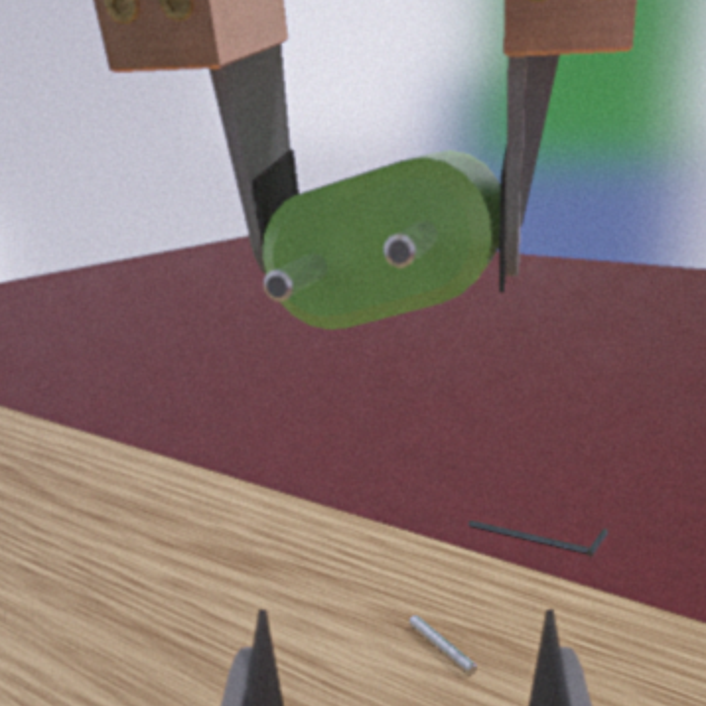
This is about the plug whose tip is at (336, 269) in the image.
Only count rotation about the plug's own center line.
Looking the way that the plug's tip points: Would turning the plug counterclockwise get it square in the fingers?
yes

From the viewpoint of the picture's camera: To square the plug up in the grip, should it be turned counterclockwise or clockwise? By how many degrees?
clockwise, 15°
